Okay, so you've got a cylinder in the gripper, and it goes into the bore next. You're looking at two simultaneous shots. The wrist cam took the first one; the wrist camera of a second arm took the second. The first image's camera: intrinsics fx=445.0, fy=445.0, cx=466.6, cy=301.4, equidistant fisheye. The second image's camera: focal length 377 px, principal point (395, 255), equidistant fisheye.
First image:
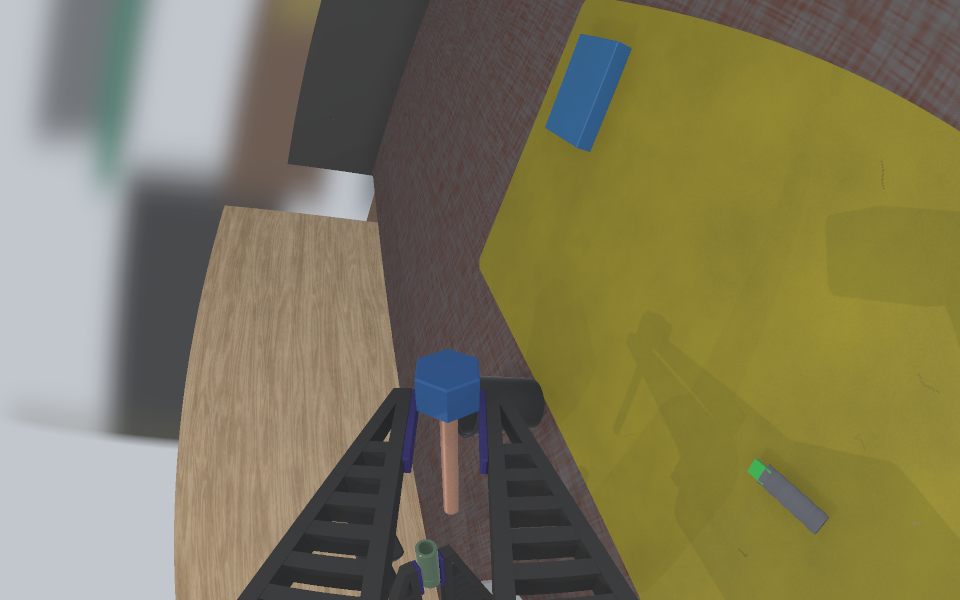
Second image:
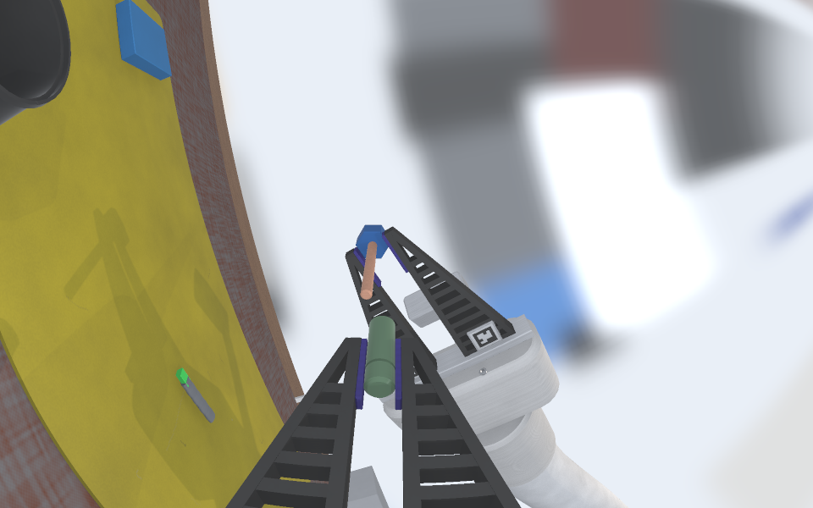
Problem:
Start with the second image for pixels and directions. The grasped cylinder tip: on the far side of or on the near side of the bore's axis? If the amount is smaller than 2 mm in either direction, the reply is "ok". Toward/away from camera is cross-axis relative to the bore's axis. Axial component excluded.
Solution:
far side

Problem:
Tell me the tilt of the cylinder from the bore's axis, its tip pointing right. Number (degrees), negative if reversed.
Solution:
0
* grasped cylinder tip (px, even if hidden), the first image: (451, 509)
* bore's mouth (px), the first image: (426, 547)
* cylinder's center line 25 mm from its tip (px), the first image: (449, 460)
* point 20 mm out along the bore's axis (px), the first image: (422, 519)
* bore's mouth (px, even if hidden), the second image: (382, 325)
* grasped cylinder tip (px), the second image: (366, 295)
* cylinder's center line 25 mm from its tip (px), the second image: (369, 266)
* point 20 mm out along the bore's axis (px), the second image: (383, 293)
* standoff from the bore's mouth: 29.5 mm
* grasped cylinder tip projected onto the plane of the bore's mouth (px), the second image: (360, 341)
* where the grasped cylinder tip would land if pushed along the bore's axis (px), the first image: (452, 553)

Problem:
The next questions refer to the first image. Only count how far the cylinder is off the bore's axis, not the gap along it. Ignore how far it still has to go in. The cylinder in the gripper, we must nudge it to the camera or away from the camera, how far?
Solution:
Away from the camera, 3.2 mm.

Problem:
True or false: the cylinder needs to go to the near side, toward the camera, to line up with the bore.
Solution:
False
